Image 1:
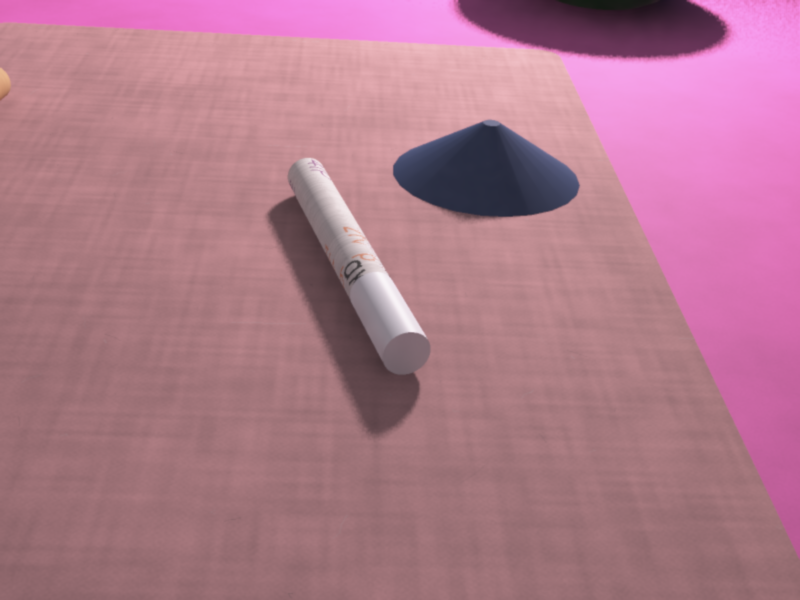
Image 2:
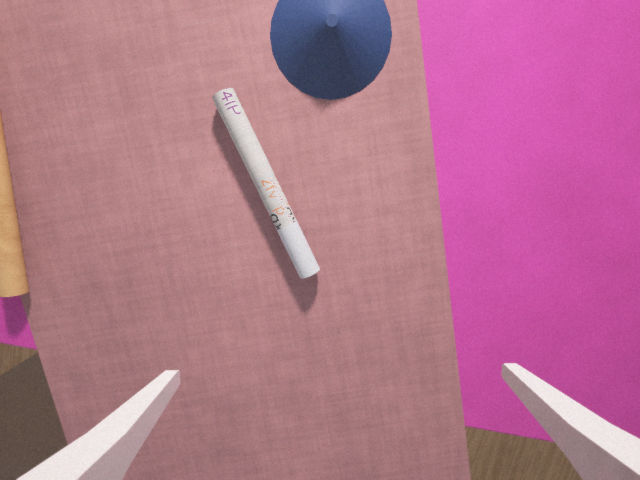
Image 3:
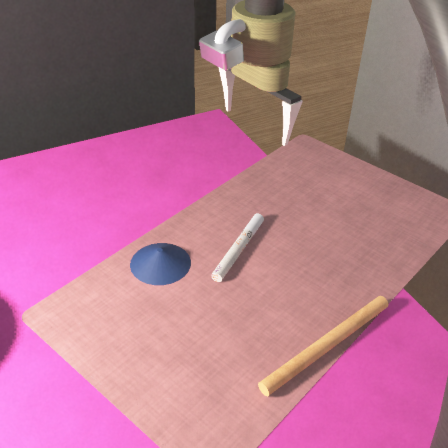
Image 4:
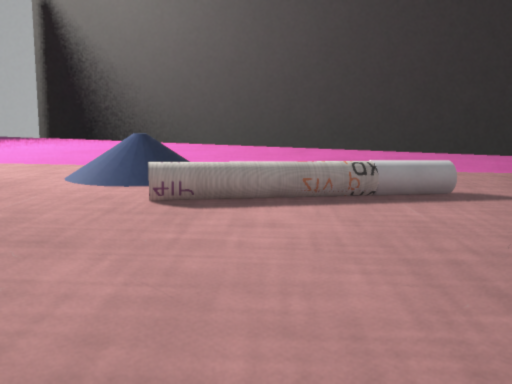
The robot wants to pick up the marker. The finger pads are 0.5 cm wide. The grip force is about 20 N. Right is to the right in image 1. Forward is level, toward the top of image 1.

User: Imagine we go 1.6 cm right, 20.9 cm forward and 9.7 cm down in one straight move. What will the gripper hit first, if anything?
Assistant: Nothing
